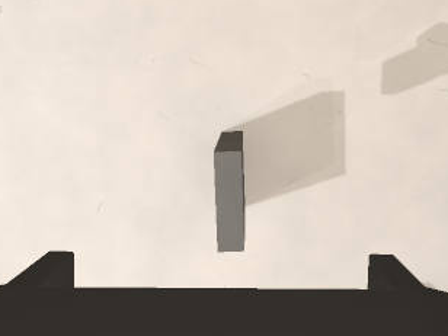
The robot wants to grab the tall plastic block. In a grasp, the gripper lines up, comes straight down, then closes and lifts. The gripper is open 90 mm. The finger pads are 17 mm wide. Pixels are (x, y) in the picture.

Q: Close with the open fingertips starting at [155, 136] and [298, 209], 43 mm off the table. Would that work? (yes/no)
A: yes
